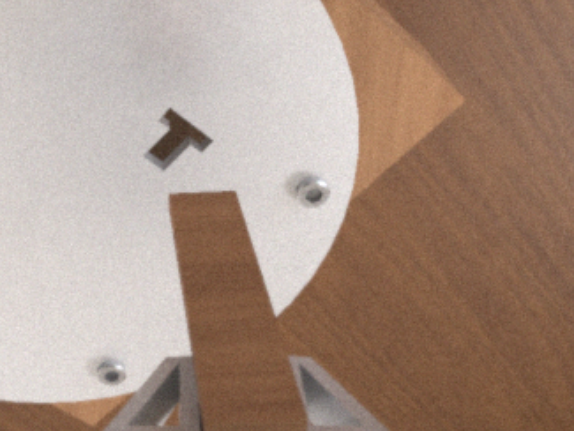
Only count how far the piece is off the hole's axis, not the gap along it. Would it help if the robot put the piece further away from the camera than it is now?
Yes
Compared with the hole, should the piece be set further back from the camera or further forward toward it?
Further back
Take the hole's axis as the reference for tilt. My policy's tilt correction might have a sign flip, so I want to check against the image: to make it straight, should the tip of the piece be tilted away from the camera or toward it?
The tip should be tilted toward the camera.
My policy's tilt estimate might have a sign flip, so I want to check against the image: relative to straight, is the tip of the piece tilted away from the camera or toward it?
The tip is tilted away from the camera.
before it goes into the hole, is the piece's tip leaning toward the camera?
no
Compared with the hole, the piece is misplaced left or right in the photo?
Right
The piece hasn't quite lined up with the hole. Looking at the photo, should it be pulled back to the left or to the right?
It should be pulled back to the left.
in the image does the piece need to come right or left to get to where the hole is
left
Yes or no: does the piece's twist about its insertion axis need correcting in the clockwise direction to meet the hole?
Yes
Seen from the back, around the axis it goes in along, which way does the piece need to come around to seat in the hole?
Clockwise
